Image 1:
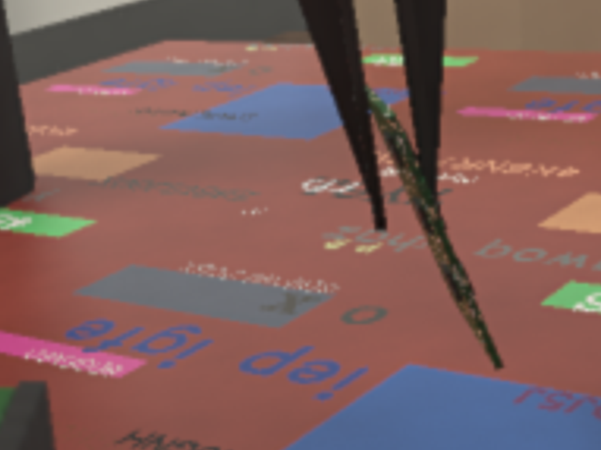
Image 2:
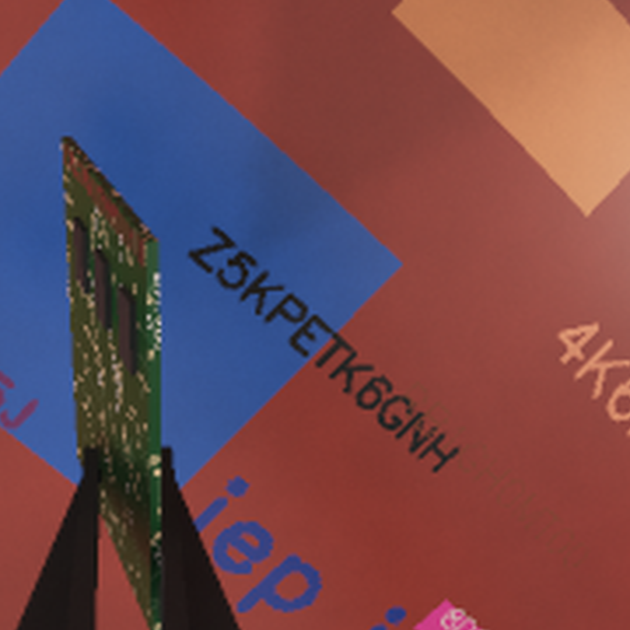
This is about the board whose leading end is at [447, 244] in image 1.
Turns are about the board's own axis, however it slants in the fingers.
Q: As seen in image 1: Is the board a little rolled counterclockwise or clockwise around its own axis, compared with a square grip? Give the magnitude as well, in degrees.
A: 15° counterclockwise
